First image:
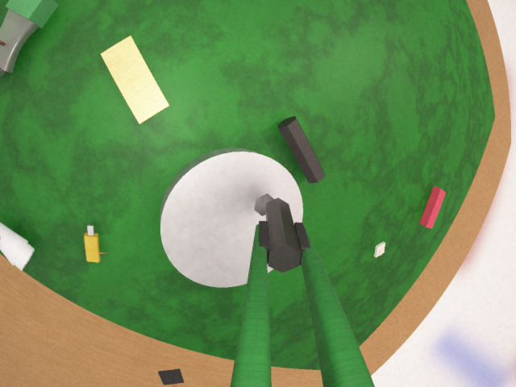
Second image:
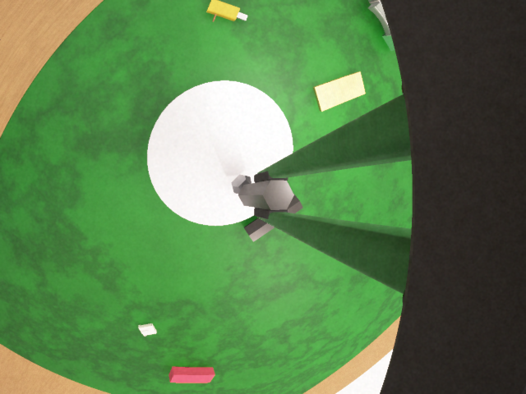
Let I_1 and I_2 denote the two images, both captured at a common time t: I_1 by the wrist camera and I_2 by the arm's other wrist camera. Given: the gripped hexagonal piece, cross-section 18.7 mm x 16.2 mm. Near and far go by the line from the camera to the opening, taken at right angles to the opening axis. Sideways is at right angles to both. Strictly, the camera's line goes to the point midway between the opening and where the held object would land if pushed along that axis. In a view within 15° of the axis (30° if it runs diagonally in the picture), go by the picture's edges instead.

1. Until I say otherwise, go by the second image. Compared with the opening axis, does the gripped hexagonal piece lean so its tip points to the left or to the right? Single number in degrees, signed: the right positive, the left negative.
1
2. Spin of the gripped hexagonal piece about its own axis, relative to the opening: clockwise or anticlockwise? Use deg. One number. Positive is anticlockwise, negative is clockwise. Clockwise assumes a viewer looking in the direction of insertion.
11
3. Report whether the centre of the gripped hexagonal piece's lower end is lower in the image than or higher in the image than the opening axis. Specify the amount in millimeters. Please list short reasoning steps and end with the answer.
Tip at (249, 195), opening at (242, 184)
Gap along the axis ≈ 14.9 mm
Pushed straight in, it lands at (243, 188)
Its miss has a component of 3.8 px toward the bottom of the picture
Scale that way ≈ 1.12 px/mm
Offset = 3.8 / 1.12 = 3.4 mm
Answer: 3.4 mm lower
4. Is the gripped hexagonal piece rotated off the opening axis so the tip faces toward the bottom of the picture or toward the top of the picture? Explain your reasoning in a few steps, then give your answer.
Tip at (249, 195)
50 mm back along its center line: (272, 195)
If it were straight, that would be at (275, 226)
The difference has a component of 29.2 px toward the top of the picture
At about 1.5 px/mm, that's 29.2 / 1.5 = 19.5 mm
Its rear end leans asin(19.5 / 50) = 23° that way, so its tip points toward the bottom of the picture
Answer: Down
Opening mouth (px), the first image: (264, 205)
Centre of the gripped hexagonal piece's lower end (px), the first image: (277, 209)
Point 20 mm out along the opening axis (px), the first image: (276, 214)
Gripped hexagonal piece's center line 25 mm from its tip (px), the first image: (279, 226)
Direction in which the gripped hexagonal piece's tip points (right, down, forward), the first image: [0.02, -0.38, 0.92]
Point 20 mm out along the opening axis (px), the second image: (249, 194)
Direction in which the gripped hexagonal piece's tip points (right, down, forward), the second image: [-0.31, 0.00, 0.95]
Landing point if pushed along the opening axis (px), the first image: (268, 202)
